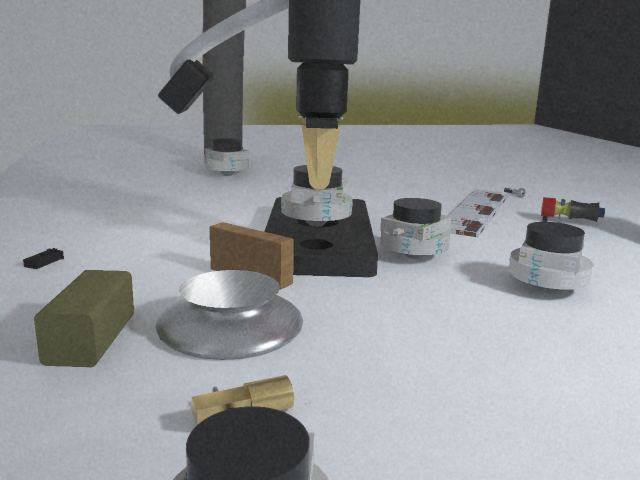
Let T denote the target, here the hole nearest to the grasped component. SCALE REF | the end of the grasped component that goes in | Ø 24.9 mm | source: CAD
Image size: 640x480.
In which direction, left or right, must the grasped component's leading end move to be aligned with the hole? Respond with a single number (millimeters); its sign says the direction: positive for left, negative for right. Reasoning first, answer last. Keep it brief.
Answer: Lower end at (316, 225), hole at (316, 243)
Gap along the axis ≈ 11.4 mm
Pushed straight in, it lands at (315, 238)
Its miss has a component of 0.7 px left
Scale that way ≈ 1.21 px/mm
Offset = 0.7 / 1.21 = 0.6 mm
Final answer: -0.6
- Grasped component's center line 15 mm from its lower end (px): (316, 207)
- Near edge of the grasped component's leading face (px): (316, 226)
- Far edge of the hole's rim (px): (316, 238)
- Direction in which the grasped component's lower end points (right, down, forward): [-0.03, 0.96, 0.29]
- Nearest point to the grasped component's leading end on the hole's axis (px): (316, 230)
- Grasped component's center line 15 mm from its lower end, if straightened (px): (316, 207)
